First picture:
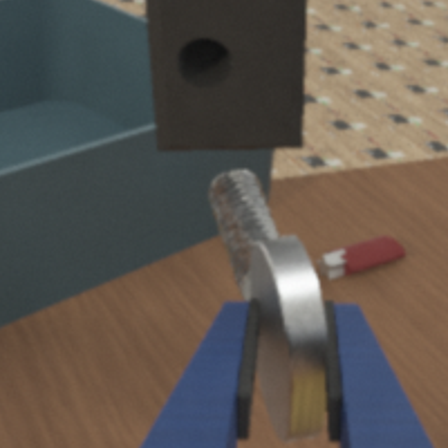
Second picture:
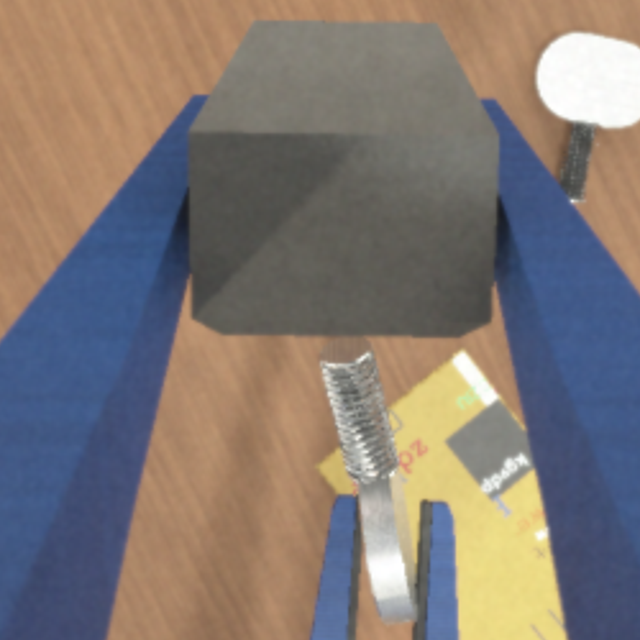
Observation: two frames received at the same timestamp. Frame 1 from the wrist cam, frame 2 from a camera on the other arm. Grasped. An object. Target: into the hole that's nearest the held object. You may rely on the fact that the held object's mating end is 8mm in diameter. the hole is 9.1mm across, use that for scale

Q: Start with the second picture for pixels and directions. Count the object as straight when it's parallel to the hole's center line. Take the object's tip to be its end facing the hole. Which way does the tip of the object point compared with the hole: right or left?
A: Left
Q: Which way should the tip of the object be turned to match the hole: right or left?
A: Right
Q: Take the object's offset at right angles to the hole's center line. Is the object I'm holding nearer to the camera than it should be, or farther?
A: It's farther than it should be.
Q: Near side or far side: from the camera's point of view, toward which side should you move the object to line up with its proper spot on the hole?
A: Near side
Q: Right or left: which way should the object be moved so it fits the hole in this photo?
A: left
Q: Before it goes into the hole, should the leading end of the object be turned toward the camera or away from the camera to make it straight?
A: away
